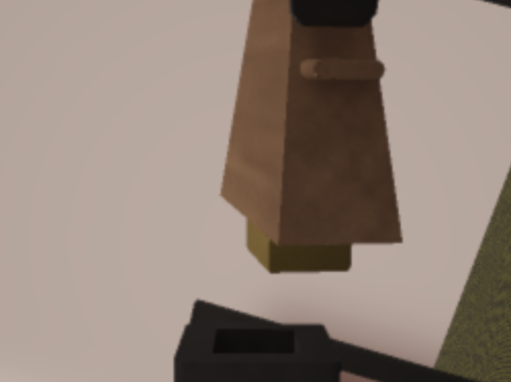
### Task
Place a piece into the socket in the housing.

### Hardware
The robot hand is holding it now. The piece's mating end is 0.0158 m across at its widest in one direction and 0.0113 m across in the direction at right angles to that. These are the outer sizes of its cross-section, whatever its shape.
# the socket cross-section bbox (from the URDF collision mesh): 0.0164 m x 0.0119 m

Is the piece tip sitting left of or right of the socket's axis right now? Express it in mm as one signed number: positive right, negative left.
5.5

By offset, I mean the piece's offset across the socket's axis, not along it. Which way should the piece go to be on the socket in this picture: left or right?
left

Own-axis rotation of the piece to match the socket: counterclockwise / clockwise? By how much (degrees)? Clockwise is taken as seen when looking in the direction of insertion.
clockwise, 11°

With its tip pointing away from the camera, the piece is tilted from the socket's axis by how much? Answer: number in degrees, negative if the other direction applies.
5

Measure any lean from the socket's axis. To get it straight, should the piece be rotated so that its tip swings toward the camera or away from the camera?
Toward the camera

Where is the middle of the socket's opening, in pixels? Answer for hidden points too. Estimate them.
(256, 340)

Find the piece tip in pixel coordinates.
(295, 260)

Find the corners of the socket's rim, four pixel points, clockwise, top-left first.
(216, 329), (294, 329), (301, 353), (212, 353)

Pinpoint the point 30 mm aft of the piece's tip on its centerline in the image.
(302, 43)

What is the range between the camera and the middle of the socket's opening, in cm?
12.2 cm

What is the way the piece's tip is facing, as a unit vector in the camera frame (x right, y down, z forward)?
[-0.02, 0.98, 0.19]

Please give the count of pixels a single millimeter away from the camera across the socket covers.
1.5

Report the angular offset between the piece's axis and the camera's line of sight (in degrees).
78°

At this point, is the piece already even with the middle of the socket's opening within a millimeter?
no

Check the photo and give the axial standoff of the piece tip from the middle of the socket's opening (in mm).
11.5 mm

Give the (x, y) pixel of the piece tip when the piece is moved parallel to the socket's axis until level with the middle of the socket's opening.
(294, 340)

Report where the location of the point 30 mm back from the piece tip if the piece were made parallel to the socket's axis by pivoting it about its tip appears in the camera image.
(297, 45)
